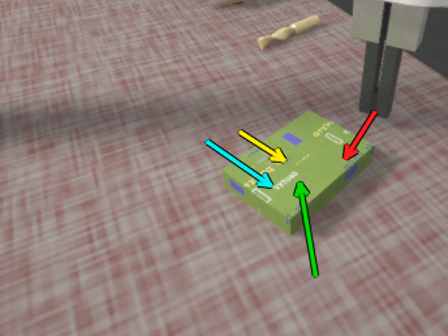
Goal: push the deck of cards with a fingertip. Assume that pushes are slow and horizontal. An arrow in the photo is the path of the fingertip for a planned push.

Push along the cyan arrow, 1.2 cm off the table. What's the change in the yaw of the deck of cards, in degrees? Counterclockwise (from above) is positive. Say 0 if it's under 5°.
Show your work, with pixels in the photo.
The push goes from (207, 141) to (270, 185).
In the photo, it goes mostly right.
The center of mass is at (300, 165).
The push's line passes below the center of mass.
Pushing right, below the center of mass, turns it counterclockwise.
Answer: 37
